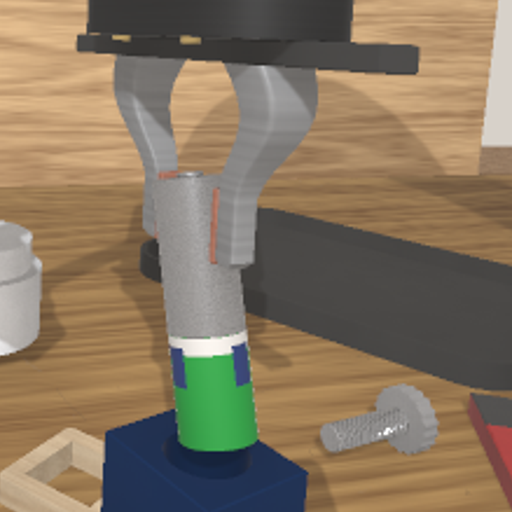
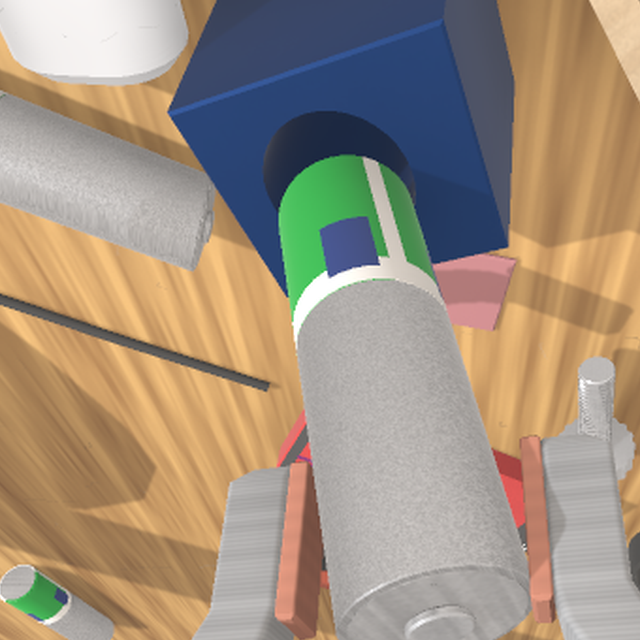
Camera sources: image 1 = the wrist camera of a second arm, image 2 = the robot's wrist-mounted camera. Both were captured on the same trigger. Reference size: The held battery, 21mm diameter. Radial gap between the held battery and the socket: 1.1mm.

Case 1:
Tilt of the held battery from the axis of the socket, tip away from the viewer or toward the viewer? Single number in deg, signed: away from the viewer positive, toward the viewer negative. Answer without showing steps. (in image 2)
8.6
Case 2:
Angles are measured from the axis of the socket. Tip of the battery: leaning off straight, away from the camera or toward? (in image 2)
Away
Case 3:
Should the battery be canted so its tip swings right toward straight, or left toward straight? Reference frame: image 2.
Right
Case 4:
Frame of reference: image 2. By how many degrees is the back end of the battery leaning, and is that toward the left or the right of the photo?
14.0°, toward the right.
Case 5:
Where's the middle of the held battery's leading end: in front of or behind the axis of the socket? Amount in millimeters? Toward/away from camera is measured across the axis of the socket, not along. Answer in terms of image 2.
3.2 mm behind
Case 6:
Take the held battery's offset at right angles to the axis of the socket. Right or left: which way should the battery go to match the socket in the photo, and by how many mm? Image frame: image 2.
Left, 2.2 mm
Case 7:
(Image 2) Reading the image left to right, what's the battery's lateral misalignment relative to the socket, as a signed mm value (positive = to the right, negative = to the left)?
+2.2 mm
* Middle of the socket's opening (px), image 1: (206,452)
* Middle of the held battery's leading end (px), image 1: (218,439)
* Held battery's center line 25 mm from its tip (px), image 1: (208,343)
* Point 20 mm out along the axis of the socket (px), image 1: (212,382)
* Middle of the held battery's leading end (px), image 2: (347,221)
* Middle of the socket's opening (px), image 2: (339,188)
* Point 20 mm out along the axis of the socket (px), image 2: (319,279)
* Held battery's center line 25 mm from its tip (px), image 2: (371,329)
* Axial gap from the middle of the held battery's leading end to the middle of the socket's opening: 2.8 mm
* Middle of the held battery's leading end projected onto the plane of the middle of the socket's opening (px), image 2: (349,210)
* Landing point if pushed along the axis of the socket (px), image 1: (217,449)
